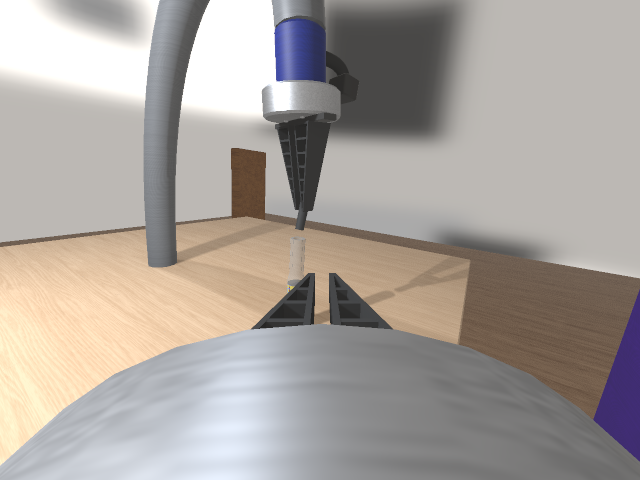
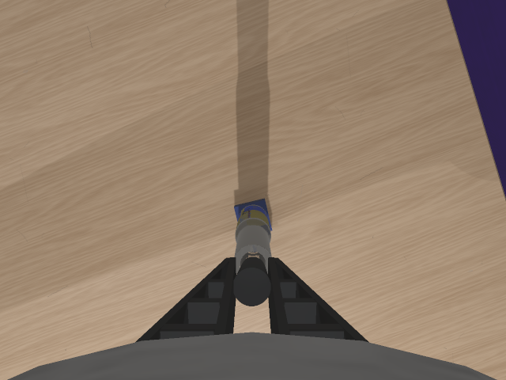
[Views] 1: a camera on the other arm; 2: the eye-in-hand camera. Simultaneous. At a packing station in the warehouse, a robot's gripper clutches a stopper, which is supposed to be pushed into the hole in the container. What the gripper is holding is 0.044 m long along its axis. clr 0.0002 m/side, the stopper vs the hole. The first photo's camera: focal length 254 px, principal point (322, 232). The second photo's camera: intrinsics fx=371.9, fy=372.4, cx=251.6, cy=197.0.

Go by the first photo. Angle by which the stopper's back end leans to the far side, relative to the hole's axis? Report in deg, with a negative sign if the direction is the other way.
6
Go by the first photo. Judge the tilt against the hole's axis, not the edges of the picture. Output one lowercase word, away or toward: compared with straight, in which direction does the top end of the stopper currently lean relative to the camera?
away
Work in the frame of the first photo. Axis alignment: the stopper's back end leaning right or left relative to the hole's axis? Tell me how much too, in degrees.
right, 9 degrees
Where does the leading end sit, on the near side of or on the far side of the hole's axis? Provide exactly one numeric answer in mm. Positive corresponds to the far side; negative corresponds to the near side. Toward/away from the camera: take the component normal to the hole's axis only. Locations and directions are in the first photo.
0.6
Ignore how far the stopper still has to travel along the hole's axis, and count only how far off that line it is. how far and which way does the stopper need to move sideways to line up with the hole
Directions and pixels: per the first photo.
1.0 mm left
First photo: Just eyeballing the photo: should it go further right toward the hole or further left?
It should go further left.
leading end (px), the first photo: (299, 229)
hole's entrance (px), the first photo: (298, 238)
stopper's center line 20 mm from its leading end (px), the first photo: (302, 213)
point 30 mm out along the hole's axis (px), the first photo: (299, 214)
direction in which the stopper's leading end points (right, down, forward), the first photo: [-0.21, 0.97, 0.09]
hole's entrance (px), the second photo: (253, 263)
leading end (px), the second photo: (253, 269)
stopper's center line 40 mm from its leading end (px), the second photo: (251, 284)
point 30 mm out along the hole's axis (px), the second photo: (252, 288)
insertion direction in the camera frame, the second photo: [0.00, -0.13, 0.99]
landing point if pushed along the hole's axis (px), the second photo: (253, 261)
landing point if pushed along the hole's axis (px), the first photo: (298, 238)
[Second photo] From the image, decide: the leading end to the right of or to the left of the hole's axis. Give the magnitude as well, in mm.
right, 0.1 mm
